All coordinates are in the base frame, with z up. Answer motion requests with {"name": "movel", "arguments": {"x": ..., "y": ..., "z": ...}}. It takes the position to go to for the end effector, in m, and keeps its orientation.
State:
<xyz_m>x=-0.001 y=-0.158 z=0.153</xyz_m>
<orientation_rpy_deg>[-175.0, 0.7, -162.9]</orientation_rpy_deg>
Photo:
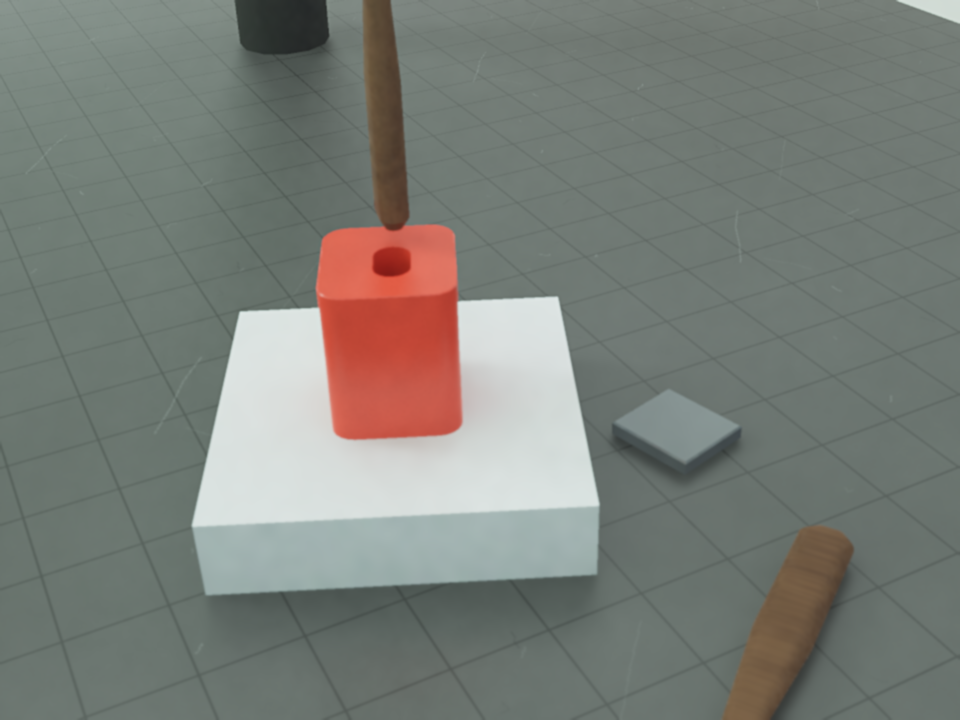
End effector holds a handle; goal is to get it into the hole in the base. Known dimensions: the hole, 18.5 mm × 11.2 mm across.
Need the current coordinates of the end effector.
x=-0.001 y=-0.158 z=0.153
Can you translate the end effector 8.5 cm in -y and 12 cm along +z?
{"name": "movel", "arguments": {"x": -0.001, "y": -0.243, "z": 0.273}}
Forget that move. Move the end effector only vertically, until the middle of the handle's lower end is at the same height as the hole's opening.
{"name": "movel", "arguments": {"x": -0.001, "y": -0.158, "z": 0.148}}
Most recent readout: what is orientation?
[-175.0, 0.7, -162.9]
